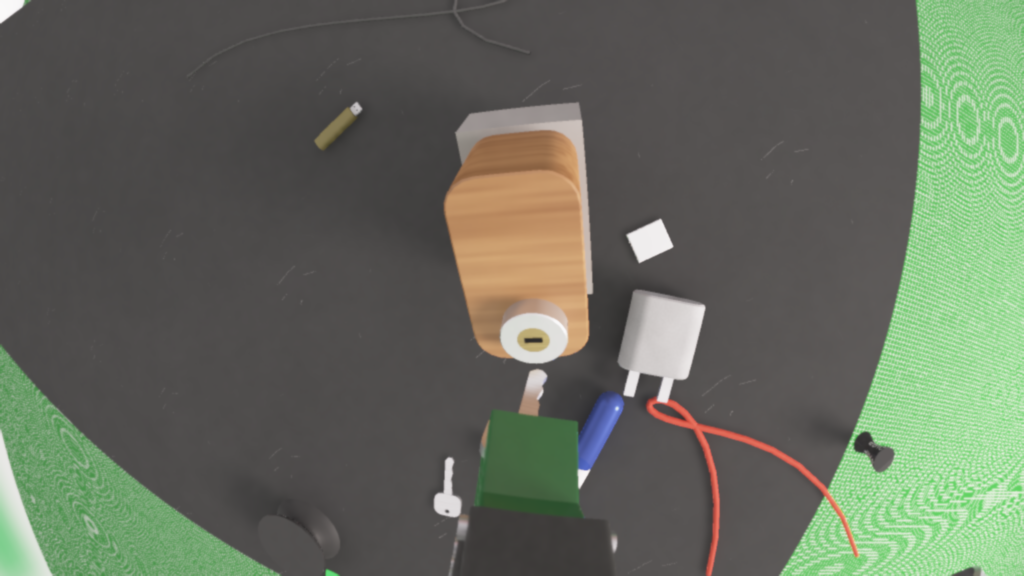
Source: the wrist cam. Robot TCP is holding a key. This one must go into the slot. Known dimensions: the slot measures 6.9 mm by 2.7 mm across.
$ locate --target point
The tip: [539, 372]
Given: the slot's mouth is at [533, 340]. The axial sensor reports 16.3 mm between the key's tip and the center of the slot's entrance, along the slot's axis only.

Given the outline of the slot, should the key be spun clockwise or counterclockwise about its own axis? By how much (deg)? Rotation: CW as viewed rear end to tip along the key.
17° counterclockwise
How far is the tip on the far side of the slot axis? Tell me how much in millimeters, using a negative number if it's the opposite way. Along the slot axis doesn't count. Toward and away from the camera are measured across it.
-0.6
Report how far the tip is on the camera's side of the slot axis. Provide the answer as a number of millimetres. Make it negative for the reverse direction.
0.6
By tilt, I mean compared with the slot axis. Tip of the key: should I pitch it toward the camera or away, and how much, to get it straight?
Toward, 21°
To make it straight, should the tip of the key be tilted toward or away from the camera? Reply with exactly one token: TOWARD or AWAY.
TOWARD
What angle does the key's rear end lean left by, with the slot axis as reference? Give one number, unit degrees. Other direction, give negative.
4
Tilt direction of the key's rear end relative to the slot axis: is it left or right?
left
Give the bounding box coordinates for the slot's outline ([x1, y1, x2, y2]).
[523, 337, 543, 343]
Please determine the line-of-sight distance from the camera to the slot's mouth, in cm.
16.4 cm
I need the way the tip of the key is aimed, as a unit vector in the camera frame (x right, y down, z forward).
[0.16, -0.26, 0.95]
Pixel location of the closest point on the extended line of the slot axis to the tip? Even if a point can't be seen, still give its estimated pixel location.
[530, 372]
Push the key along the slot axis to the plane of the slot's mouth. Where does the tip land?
[541, 339]
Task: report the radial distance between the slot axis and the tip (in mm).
3.1
